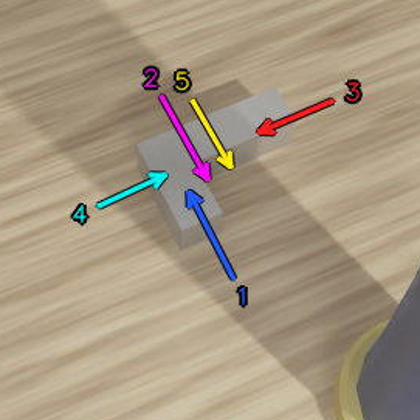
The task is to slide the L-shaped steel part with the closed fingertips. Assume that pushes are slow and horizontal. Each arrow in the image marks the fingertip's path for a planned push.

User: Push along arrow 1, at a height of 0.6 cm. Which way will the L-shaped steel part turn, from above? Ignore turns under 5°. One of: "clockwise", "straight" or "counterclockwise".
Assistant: clockwise
